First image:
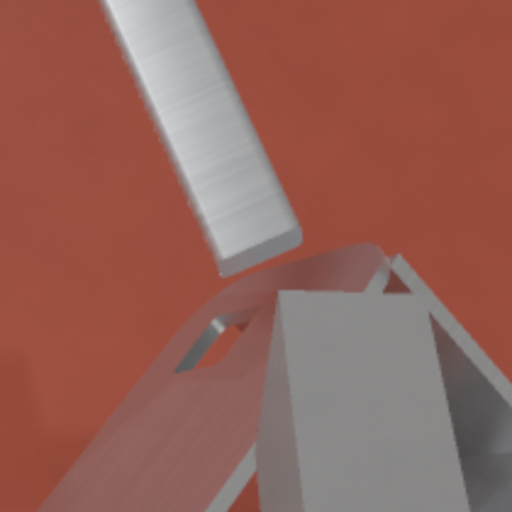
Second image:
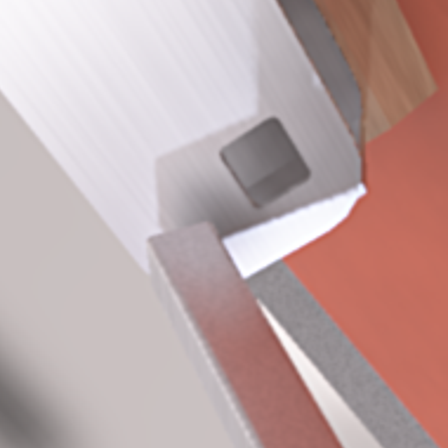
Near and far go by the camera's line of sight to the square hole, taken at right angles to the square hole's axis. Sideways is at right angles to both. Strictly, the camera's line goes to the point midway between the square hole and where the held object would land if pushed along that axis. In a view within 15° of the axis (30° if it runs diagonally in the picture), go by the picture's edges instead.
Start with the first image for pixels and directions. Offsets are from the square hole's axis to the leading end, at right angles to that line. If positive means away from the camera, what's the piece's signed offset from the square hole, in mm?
-16.8 mm
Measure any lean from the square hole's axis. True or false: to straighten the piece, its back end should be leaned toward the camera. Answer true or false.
true
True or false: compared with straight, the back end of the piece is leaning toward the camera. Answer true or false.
false
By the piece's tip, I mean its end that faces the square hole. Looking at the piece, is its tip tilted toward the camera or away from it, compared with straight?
toward
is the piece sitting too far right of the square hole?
yes
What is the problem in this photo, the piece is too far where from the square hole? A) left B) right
B
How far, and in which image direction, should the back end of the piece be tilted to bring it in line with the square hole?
17.3° to the left
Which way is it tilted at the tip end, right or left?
left
